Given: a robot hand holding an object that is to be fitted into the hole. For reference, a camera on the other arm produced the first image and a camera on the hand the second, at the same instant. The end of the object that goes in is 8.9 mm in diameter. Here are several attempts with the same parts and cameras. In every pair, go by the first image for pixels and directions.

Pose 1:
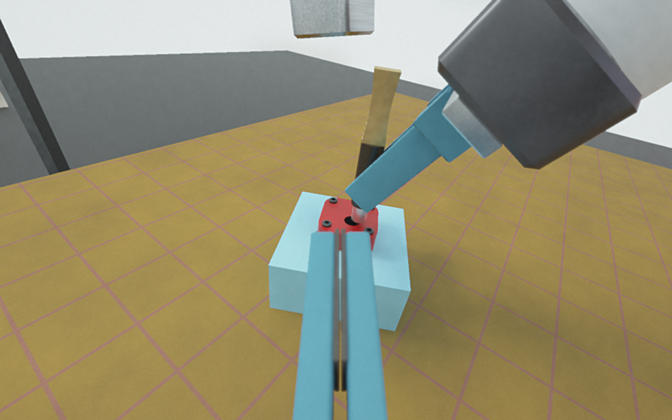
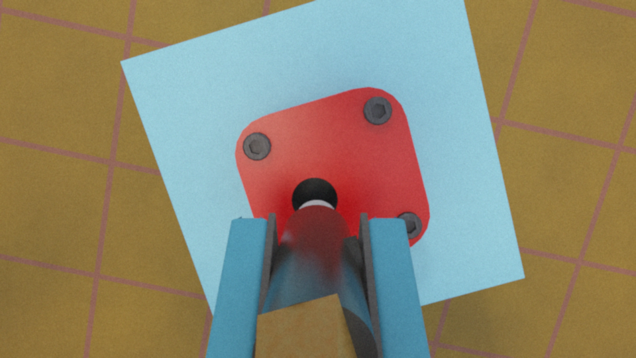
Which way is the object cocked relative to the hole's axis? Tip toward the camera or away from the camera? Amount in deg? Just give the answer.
0°
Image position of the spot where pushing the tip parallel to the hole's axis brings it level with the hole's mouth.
(357, 222)
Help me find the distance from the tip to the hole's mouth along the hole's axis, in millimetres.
3 mm

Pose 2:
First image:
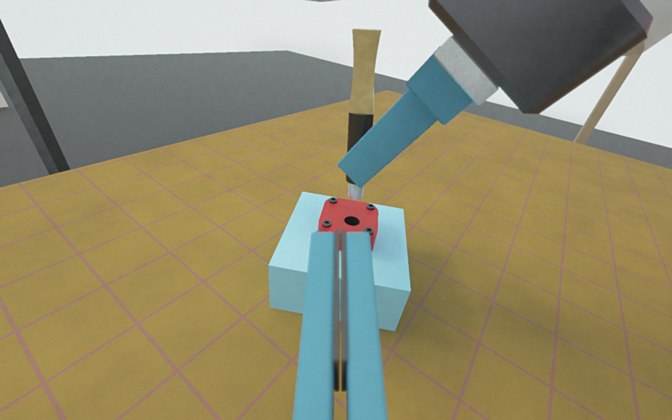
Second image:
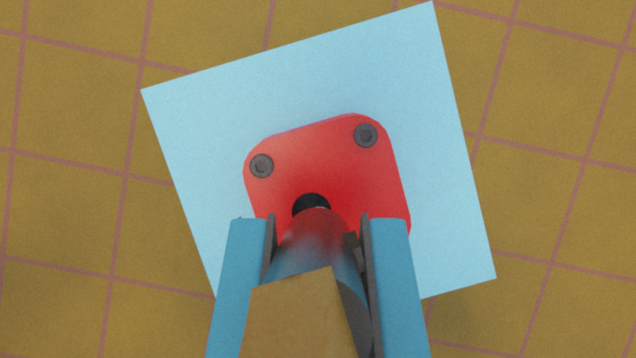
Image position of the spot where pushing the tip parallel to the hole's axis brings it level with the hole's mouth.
(351, 218)
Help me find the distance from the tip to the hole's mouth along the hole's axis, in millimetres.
17 mm

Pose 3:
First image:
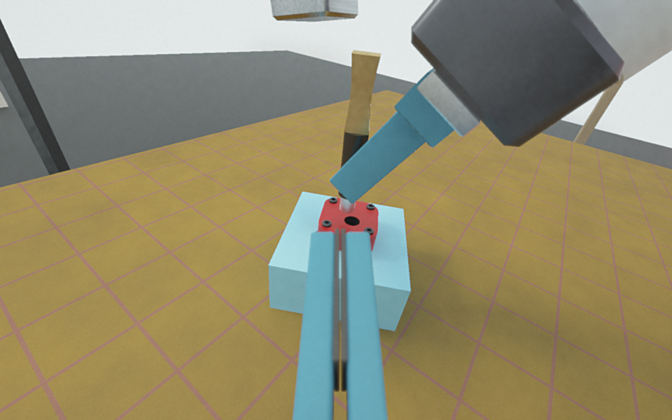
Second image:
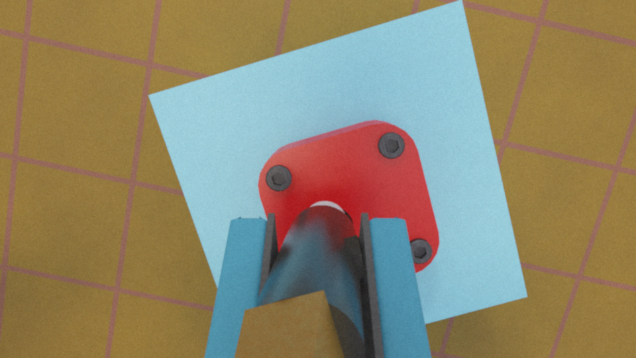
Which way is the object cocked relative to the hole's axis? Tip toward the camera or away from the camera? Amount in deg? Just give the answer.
Away, 3°
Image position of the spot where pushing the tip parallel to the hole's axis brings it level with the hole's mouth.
(345, 220)
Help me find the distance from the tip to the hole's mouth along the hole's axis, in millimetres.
9 mm
